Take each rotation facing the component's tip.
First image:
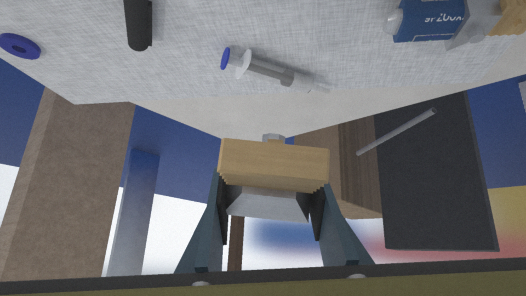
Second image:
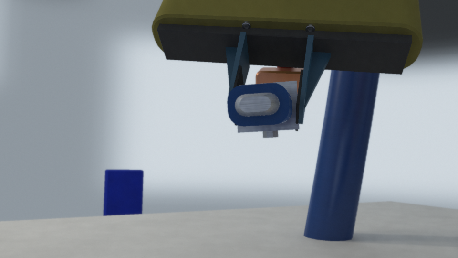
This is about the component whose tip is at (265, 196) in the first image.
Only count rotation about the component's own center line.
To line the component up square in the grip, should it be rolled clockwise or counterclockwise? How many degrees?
8 degrees clockwise
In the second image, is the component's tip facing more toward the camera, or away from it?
Toward
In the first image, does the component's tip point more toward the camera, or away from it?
Away
